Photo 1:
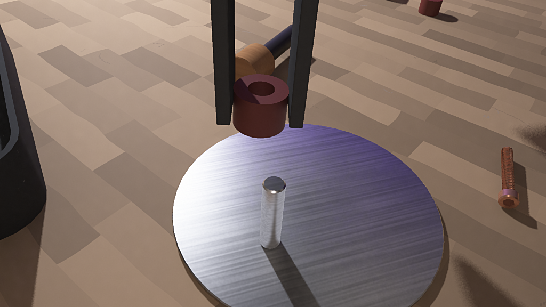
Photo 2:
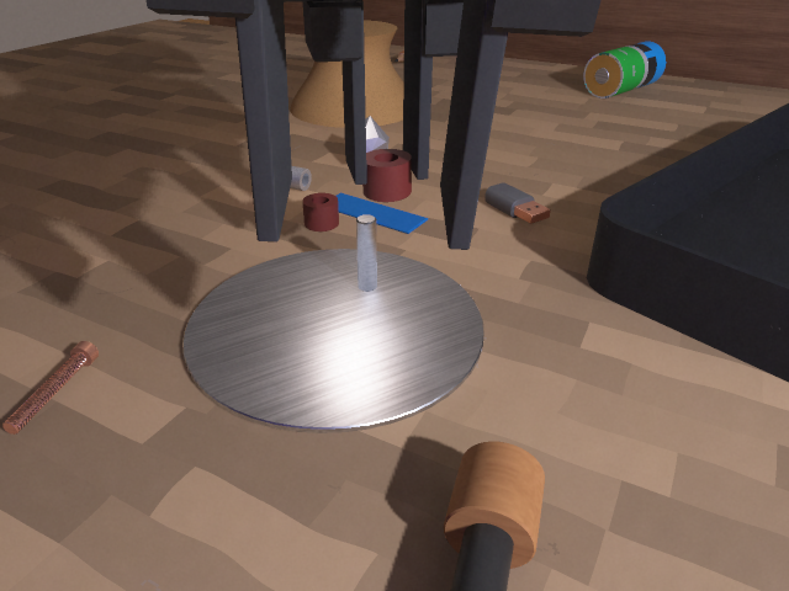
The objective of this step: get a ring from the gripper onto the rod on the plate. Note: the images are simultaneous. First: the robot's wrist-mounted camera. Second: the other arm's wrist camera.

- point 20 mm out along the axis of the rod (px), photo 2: [365, 167]
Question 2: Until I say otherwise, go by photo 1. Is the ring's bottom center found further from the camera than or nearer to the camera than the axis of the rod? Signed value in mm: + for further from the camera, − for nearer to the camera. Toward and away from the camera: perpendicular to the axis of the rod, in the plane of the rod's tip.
11.6
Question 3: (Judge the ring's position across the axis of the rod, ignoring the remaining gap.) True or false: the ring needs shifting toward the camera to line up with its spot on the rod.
True
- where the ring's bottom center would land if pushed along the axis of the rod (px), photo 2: [387, 231]
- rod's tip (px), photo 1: [274, 183]
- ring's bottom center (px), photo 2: [387, 192]
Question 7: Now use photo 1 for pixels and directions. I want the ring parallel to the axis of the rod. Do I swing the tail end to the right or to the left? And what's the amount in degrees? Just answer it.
left, 2°
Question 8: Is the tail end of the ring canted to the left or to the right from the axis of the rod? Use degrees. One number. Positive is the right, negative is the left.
2
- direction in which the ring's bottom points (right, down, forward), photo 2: [0.03, 0.84, 0.54]
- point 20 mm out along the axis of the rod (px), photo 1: [278, 134]
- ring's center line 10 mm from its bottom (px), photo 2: [386, 164]
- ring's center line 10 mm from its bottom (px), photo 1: [260, 95]
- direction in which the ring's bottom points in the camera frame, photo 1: [-0.08, 0.75, 0.66]
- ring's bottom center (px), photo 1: [259, 122]
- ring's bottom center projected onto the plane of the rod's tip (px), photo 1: [257, 158]
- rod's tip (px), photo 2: [366, 218]
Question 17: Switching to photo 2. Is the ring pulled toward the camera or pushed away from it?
pulled
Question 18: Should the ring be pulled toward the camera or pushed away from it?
pushed
